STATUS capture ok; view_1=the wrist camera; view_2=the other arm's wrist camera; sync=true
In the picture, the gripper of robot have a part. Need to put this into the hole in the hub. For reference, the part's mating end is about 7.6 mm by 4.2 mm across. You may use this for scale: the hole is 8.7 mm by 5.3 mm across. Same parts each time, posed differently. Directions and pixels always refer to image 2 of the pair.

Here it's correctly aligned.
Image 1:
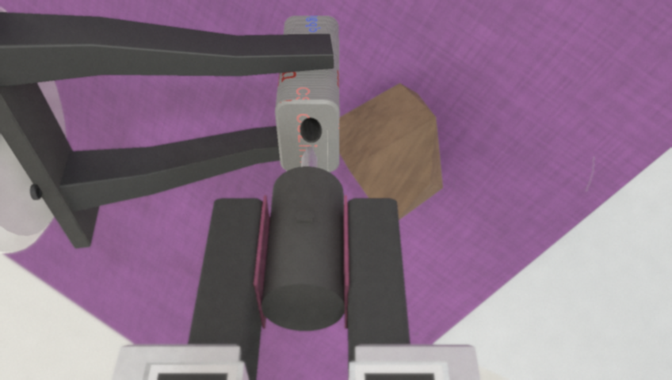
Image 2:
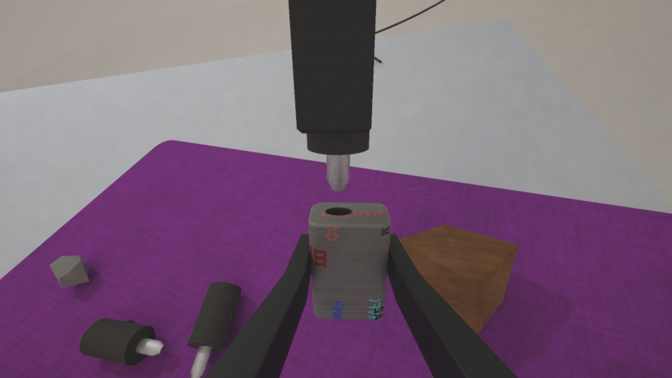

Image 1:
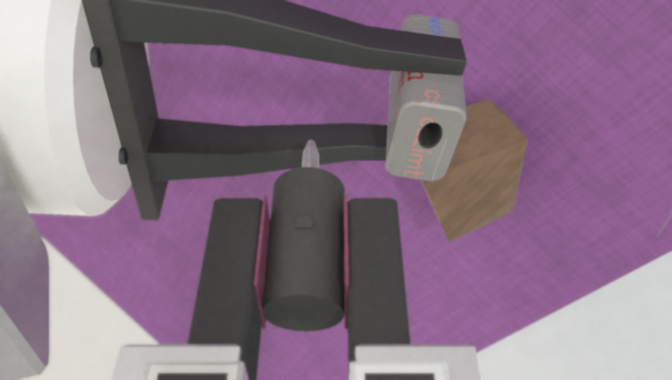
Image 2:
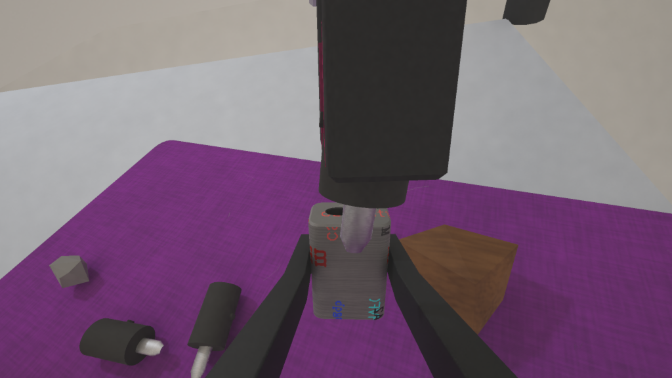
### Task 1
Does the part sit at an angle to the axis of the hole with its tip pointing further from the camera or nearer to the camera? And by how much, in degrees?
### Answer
nearer, 5°
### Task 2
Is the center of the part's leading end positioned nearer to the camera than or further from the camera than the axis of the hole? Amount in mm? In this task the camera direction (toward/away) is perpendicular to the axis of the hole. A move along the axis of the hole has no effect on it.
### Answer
nearer, 30.4 mm
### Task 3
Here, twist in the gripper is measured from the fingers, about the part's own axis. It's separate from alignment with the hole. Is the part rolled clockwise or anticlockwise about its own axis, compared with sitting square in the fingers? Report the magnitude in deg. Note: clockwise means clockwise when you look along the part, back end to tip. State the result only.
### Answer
0°
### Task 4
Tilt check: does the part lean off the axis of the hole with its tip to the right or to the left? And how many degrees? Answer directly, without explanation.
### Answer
left, 6°
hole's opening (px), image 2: x=338, y=211
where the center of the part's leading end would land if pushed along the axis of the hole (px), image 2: x=353, y=268

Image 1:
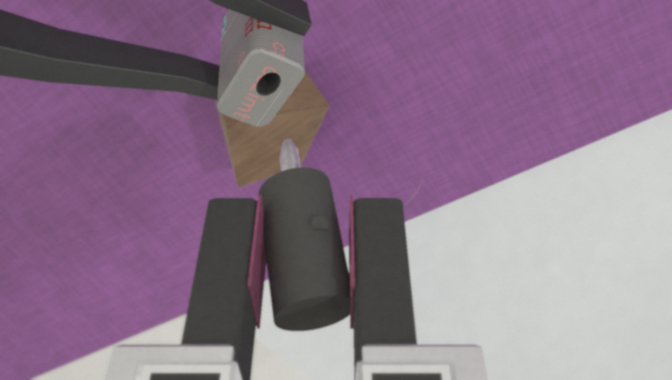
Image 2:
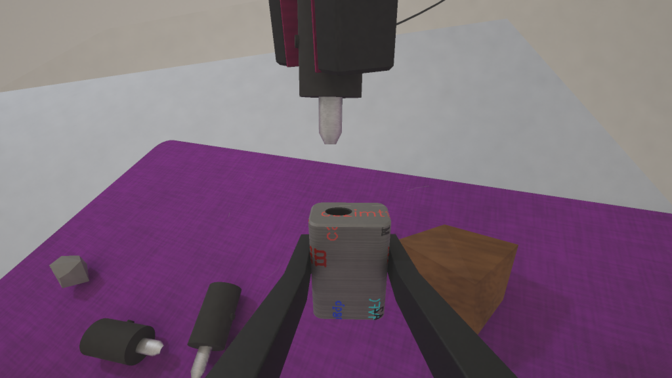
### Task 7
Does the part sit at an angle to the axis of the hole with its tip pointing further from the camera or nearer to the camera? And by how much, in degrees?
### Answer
nearer, 7°
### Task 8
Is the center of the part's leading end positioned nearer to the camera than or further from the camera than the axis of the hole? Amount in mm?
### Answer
further, 3.9 mm
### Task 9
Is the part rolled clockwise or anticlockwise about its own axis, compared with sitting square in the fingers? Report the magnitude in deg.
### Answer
clockwise, 22°
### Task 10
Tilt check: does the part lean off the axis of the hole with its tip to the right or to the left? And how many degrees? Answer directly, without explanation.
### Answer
left, 1°
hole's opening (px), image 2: x=338, y=211
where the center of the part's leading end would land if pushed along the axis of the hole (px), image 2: x=331, y=206

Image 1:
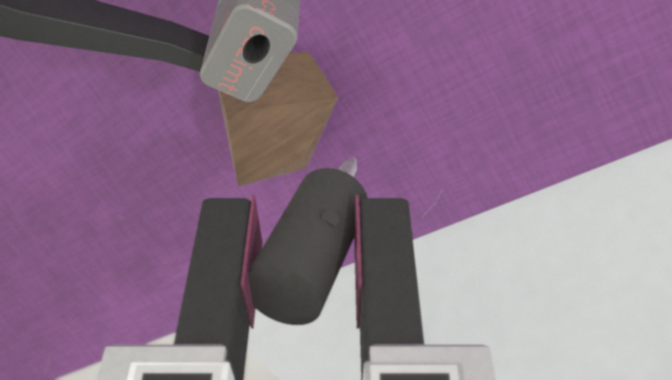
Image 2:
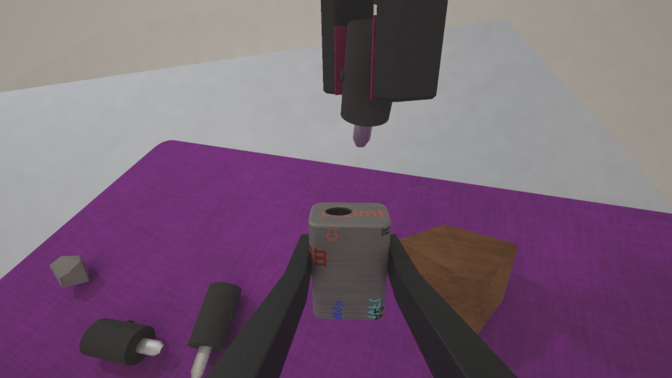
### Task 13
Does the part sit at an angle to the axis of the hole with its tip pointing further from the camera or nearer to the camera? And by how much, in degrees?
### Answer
further, 19°
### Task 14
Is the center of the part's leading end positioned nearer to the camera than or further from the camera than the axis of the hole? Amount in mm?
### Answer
further, 33.8 mm
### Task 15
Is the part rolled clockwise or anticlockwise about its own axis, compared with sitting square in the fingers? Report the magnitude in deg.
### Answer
clockwise, 28°
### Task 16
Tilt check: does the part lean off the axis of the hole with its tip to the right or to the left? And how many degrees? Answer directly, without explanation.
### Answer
left, 5°
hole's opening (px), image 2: x=338, y=211
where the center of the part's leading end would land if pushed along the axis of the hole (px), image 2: x=359, y=177

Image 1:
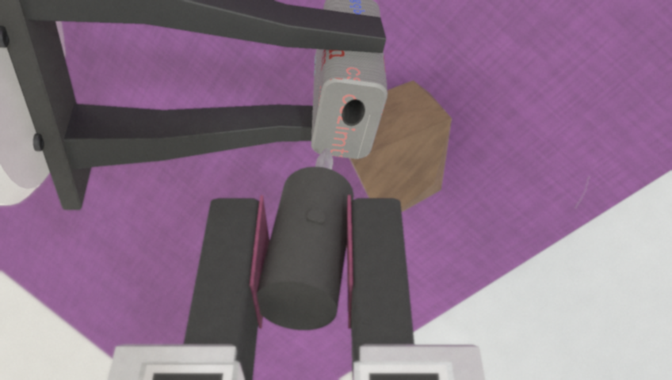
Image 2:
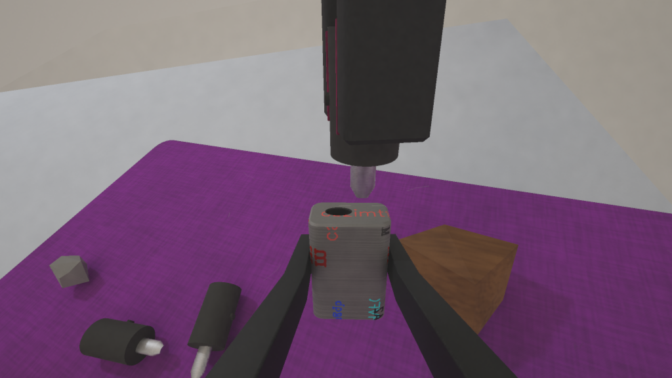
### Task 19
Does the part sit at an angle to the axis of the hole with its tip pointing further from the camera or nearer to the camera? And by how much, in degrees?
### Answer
further, 7°
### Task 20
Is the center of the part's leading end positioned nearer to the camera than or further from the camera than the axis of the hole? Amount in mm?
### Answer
nearer, 5.8 mm
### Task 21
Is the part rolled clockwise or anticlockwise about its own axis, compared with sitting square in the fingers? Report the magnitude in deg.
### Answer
clockwise, 12°
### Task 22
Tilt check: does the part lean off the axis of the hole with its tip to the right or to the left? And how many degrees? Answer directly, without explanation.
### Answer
0°
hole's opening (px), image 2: x=338, y=211
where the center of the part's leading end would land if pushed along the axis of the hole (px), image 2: x=361, y=219
